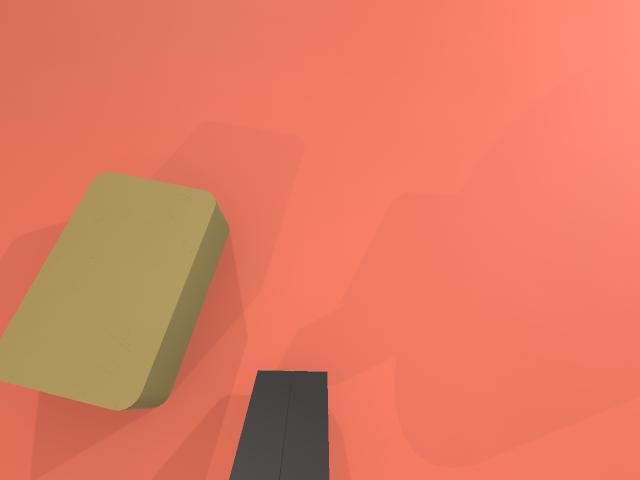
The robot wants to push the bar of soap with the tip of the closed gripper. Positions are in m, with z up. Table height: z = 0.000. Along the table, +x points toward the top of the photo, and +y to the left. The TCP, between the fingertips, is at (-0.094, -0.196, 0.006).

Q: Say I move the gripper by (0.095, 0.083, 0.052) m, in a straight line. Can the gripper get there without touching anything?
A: No
